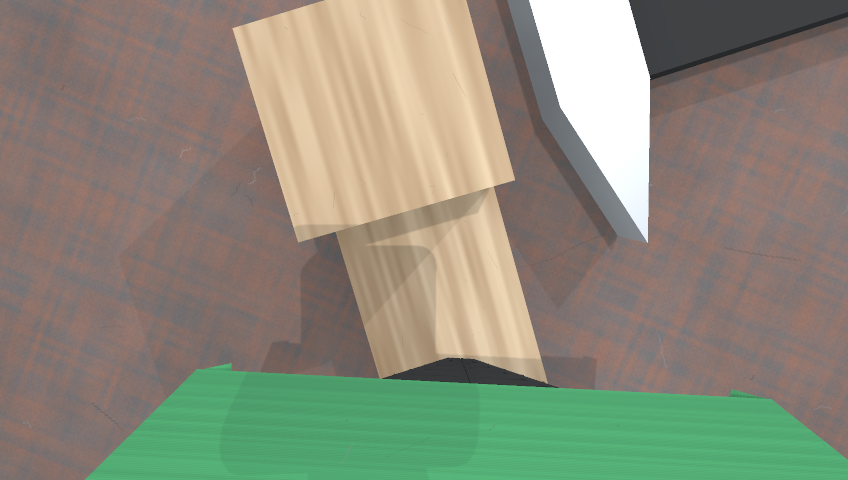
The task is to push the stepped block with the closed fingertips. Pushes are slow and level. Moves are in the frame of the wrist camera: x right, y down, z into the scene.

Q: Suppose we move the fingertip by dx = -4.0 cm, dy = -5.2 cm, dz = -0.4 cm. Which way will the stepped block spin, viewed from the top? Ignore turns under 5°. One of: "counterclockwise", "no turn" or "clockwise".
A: clockwise
